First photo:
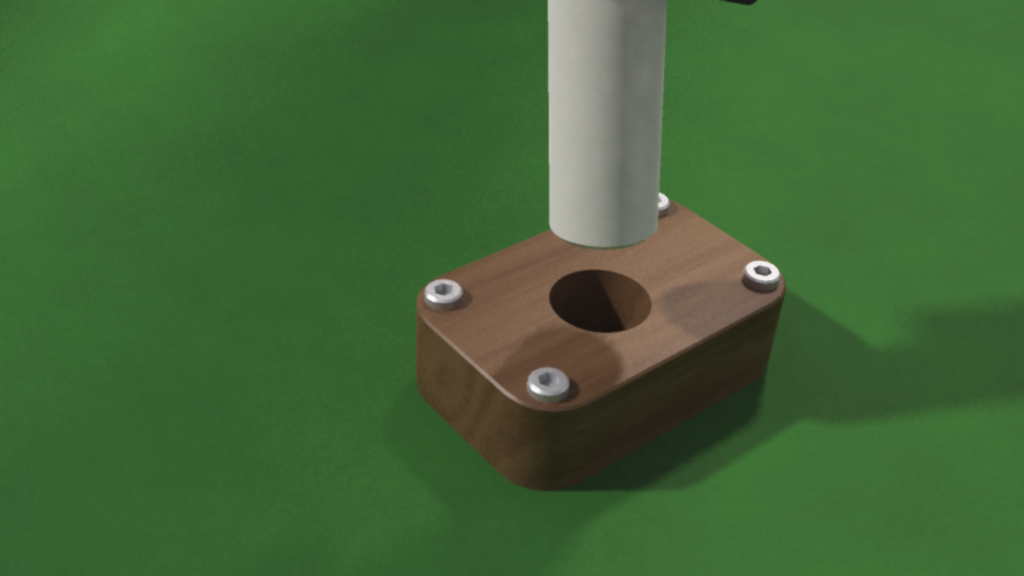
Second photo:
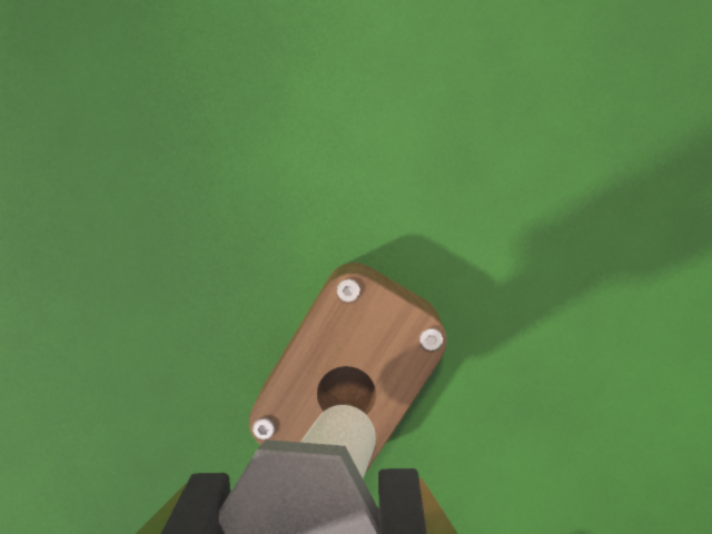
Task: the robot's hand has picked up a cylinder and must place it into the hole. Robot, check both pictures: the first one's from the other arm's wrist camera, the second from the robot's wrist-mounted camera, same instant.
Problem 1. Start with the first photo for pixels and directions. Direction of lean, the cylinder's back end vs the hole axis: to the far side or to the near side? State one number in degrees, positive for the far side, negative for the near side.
9
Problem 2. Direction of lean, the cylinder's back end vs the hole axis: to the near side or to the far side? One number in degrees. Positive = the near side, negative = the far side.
-9
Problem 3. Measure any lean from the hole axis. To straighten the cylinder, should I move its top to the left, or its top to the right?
Top to the right
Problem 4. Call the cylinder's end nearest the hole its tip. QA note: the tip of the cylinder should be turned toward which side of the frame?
Left
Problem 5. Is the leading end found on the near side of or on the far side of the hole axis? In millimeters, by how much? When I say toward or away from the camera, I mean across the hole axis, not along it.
Near side, 4.1 mm
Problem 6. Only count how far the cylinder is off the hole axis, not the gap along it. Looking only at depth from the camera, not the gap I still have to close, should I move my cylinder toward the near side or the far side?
Toward the far side.
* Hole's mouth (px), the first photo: (600, 300)
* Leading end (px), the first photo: (603, 229)
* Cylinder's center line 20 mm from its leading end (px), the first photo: (605, 97)
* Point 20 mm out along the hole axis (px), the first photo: (613, 193)
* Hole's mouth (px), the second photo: (346, 394)
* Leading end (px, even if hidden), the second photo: (344, 435)
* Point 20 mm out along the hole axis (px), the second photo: (343, 426)
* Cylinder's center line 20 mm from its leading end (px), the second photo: (329, 464)
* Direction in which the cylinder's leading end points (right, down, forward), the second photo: [0.15, -0.04, 0.99]
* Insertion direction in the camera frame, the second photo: [0.02, -0.18, 0.98]
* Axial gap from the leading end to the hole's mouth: 16.2 mm
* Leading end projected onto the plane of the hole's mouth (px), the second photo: (347, 408)
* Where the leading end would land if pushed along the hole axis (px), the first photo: (593, 315)
